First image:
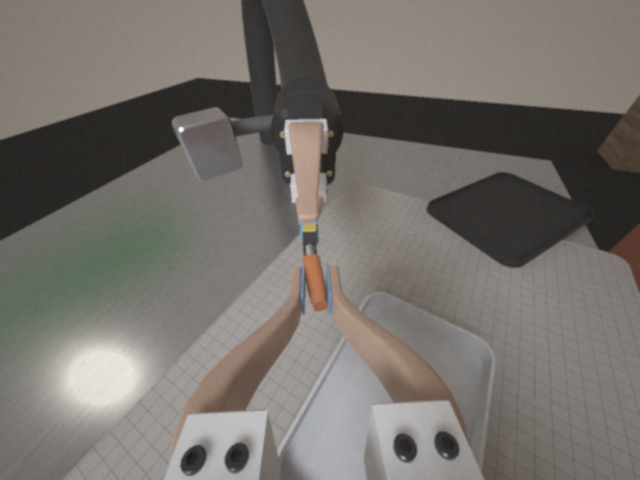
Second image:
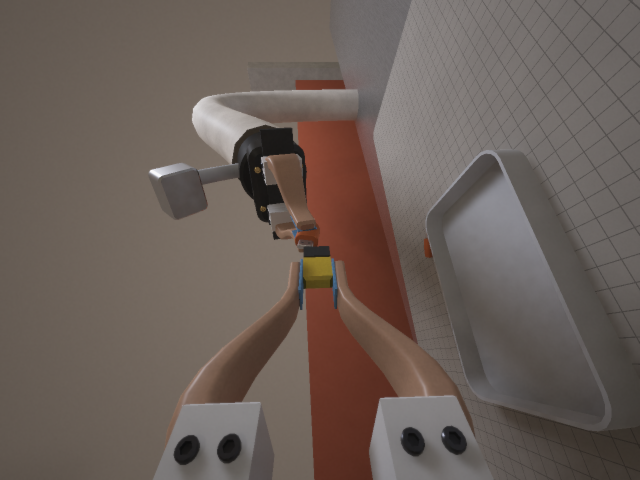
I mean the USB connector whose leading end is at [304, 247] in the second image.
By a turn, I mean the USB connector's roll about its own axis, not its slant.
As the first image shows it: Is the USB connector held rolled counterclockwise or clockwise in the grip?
Counterclockwise

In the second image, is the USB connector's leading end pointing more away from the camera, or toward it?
Toward

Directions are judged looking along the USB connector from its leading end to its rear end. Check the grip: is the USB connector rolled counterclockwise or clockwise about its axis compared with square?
Clockwise
